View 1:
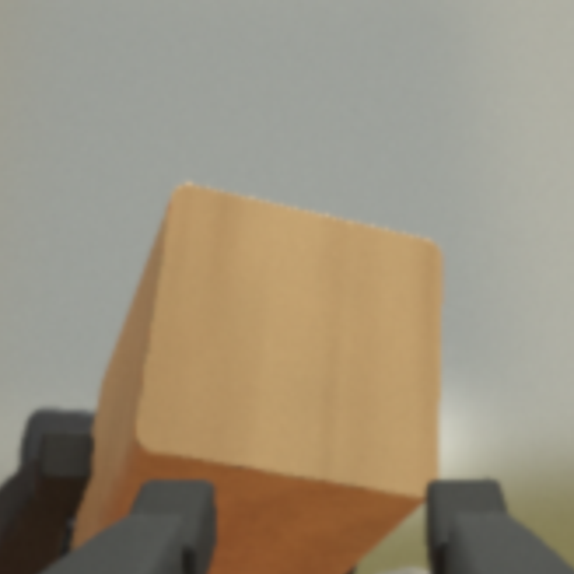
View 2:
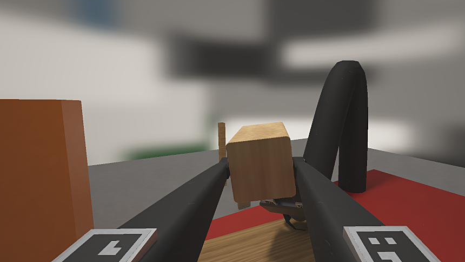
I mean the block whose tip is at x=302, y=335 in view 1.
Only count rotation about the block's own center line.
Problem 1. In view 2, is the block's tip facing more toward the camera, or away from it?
Away
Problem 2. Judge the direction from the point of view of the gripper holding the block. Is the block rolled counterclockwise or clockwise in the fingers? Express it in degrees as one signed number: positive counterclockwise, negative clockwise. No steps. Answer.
7
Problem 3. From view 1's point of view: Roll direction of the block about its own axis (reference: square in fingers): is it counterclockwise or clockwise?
Clockwise
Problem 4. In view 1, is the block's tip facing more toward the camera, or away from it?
Toward
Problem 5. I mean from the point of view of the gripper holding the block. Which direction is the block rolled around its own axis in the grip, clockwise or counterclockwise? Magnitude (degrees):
7° counterclockwise
